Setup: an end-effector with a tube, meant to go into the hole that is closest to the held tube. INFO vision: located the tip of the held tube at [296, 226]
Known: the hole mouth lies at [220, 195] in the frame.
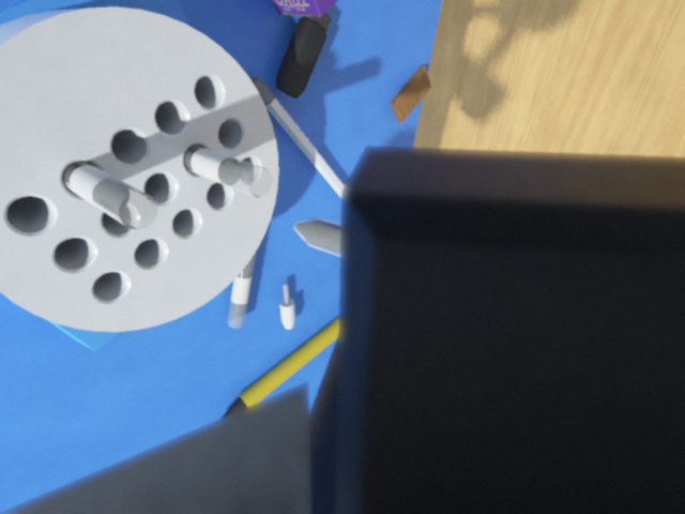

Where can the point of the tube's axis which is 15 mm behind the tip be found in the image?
[324, 235]

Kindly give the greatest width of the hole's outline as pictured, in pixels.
27

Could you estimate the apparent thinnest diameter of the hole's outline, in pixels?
23

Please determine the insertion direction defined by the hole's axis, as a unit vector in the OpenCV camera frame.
[-0.75, -0.33, 0.57]

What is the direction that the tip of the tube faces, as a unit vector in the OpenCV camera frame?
[-0.76, -0.26, 0.60]

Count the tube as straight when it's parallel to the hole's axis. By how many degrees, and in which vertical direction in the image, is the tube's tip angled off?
4° down
